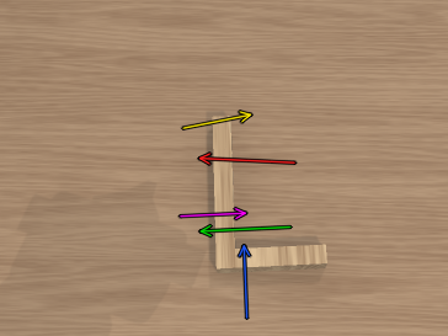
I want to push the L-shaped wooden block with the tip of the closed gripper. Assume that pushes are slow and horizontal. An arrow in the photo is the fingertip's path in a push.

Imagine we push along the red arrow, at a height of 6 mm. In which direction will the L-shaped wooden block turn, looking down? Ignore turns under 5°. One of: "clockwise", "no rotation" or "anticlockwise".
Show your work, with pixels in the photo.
The push goes from (294, 162) to (199, 158).
In the photo, it goes mostly left.
The center of mass is at (244, 215).
The push's line passes above the center of mass.
Pushing left, above the center of mass, turns it counterclockwise.
Answer: anticlockwise
